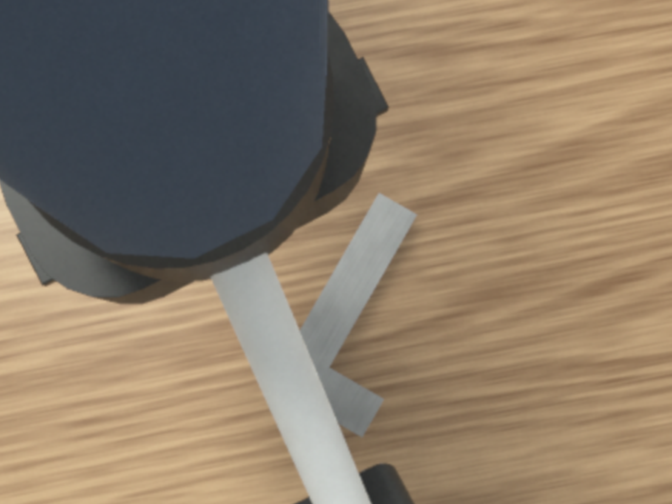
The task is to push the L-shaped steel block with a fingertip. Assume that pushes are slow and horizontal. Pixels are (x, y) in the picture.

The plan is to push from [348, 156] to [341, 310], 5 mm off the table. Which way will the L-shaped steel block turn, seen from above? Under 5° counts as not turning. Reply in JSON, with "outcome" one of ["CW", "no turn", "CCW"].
{"outcome": "CW"}
